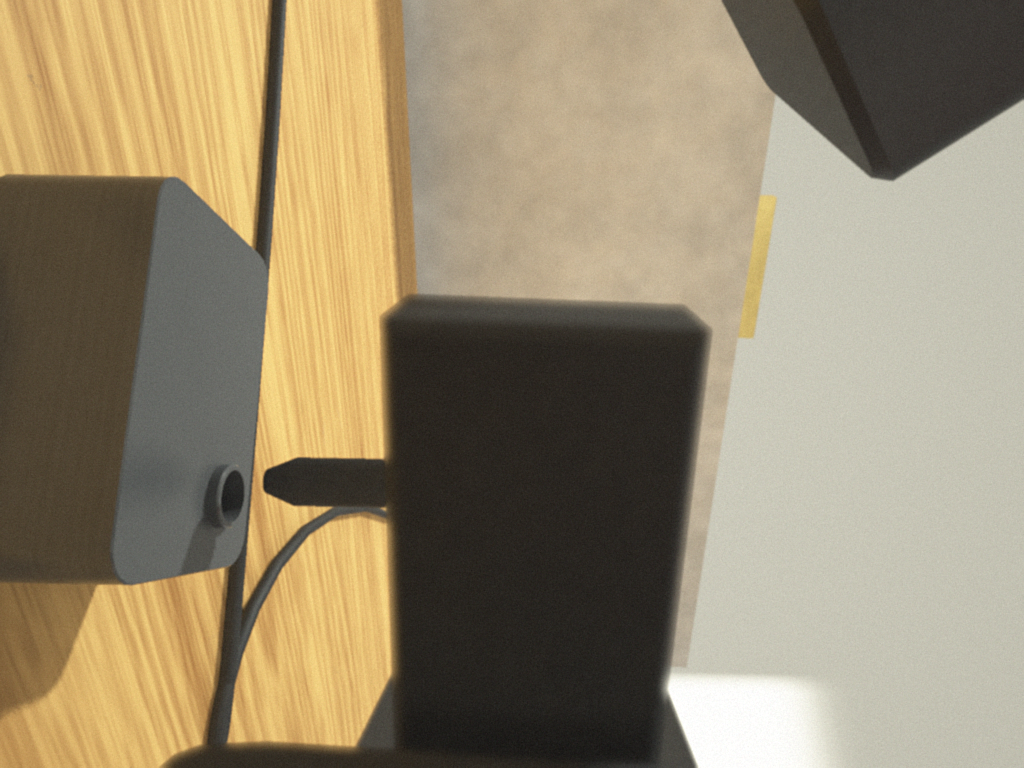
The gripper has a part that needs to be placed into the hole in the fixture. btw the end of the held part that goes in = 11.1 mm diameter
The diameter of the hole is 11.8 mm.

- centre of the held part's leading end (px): (267, 480)
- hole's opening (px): (233, 496)
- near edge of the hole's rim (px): (221, 496)
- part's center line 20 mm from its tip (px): (354, 482)
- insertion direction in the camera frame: [-1.00, -0.02, 0.01]
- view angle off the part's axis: 68.4°
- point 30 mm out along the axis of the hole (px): (365, 498)

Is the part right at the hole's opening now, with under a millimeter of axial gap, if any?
no
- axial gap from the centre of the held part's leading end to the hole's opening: 7 mm
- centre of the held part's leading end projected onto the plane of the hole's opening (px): (235, 480)

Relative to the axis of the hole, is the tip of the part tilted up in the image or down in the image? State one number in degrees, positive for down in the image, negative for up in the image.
0.0

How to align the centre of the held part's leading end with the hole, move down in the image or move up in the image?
down

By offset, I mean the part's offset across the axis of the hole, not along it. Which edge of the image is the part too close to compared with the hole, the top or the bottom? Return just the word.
top
